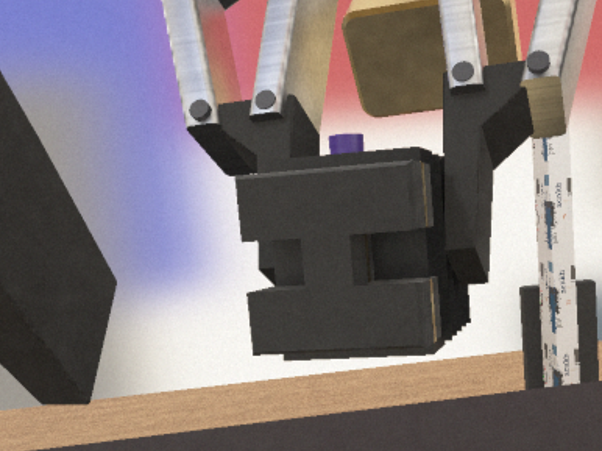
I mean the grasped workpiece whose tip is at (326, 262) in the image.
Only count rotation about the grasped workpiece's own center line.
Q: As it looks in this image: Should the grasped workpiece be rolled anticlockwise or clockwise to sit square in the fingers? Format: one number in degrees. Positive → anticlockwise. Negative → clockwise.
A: 2

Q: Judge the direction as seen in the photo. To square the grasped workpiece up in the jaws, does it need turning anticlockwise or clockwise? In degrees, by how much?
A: anticlockwise, 2°
